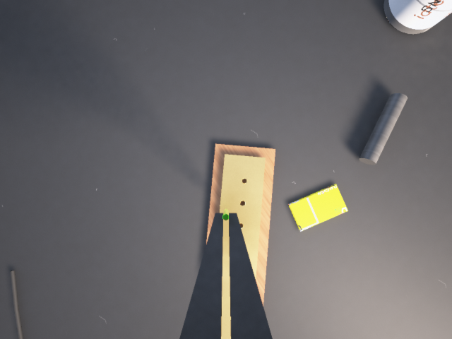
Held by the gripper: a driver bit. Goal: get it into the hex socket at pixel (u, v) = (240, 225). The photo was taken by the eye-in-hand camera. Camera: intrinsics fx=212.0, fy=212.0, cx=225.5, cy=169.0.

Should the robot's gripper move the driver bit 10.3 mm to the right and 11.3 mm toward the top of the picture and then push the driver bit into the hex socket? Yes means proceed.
No. That move goes the wrong way. Tilt the driver bit's rear end 5° toward the bottom of the picture, pivoting on its tip. Twist it 5° clockwise, as seen from its rear end. Move the driver bit 10.3 mm to the right and 11.3 mm toward the bottom of the picture. Then guide it straight in.
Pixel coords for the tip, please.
[226, 210]
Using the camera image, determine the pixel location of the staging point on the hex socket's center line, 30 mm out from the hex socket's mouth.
[244, 237]
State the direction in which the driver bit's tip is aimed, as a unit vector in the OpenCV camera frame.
[0.00, 0.14, 0.99]
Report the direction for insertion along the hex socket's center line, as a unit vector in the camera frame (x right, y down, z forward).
[0.00, 0.05, 1.00]
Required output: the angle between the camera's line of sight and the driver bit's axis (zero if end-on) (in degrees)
3°
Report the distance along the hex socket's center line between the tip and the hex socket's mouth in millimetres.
Unclear when looking along the axis: roughly 0 to 14 mm. A look from the side would help.
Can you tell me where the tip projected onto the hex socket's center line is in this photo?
[241, 227]
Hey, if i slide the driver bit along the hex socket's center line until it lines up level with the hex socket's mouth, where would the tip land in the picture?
[226, 209]
